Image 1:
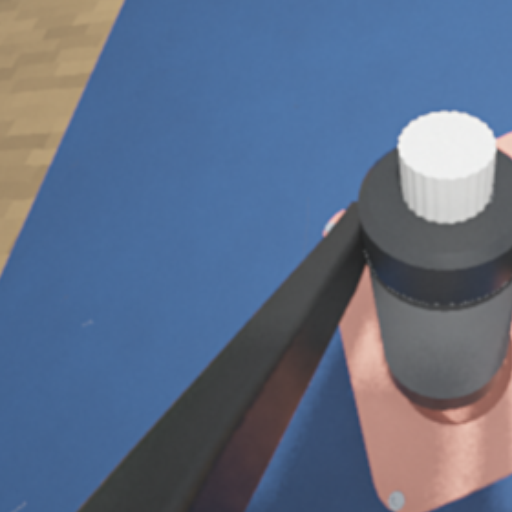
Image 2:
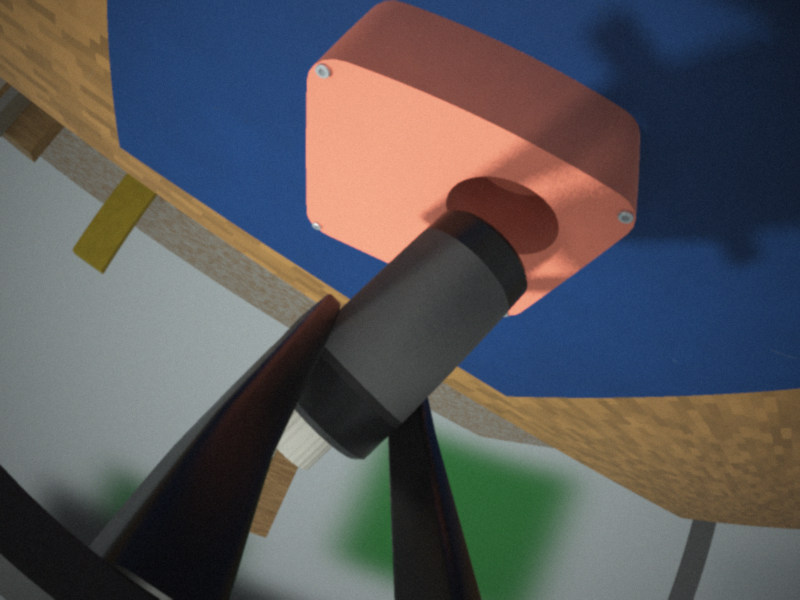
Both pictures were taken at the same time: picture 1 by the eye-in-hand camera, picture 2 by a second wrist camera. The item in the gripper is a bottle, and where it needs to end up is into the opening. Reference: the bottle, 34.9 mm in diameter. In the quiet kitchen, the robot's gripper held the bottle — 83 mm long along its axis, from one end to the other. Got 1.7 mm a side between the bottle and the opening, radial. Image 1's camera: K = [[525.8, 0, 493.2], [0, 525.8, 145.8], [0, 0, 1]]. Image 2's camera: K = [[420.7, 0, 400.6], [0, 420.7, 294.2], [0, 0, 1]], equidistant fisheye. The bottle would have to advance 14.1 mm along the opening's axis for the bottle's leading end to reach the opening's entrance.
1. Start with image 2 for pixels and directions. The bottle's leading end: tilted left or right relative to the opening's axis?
Right

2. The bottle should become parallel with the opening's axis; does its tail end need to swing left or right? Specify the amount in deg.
23° right

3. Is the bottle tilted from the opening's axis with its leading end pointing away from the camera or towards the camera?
Towards

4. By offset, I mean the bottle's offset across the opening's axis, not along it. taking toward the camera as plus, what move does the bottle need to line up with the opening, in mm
-0.8 mm
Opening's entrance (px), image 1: (454, 356)
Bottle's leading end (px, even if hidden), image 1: (446, 350)
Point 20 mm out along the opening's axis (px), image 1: (435, 347)
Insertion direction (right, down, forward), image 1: [0.21, 0.47, 0.86]
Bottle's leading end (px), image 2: (486, 250)
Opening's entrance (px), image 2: (501, 219)
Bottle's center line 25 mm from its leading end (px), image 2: (430, 307)
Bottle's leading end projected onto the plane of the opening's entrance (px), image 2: (498, 216)
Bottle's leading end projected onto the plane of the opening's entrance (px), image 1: (459, 356)
